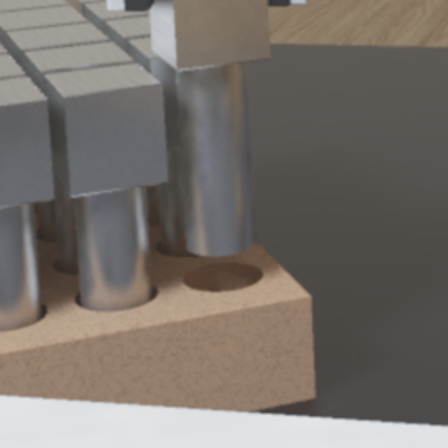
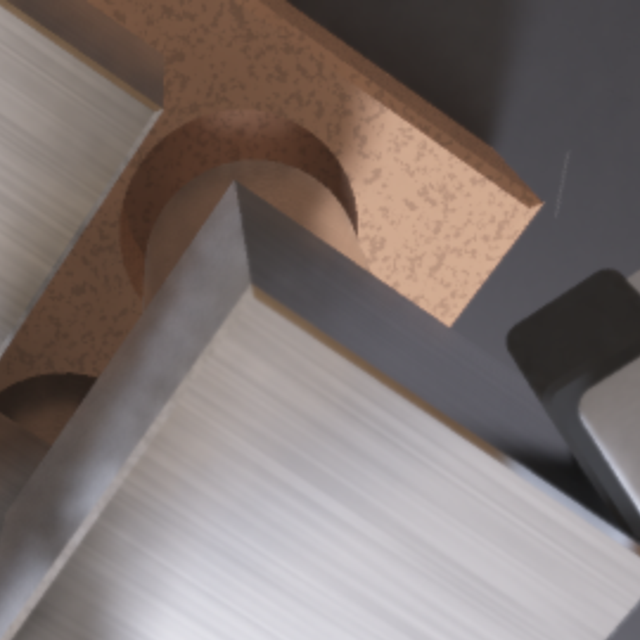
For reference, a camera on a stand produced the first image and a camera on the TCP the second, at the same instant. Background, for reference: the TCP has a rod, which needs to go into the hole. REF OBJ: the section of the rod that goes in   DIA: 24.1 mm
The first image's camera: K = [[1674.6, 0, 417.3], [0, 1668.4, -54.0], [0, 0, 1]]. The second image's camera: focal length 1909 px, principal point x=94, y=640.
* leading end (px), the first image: x=221, y=244
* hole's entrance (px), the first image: x=223, y=277
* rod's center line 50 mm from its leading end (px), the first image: x=213, y=105
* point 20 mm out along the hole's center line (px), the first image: x=220, y=222
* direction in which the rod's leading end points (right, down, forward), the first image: [0.03, 0.98, 0.17]
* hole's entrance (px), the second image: x=238, y=232
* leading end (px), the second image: x=251, y=268
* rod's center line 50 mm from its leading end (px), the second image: x=272, y=397
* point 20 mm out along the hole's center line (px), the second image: x=244, y=270
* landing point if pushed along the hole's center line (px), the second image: x=247, y=243
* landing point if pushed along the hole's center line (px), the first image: x=223, y=278

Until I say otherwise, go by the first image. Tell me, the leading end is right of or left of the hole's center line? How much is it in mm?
left, 0.1 mm

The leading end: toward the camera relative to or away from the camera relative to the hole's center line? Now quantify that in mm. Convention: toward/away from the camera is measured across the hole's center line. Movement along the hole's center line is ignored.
toward, 1.7 mm

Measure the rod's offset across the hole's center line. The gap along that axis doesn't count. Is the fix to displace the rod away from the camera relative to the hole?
Yes
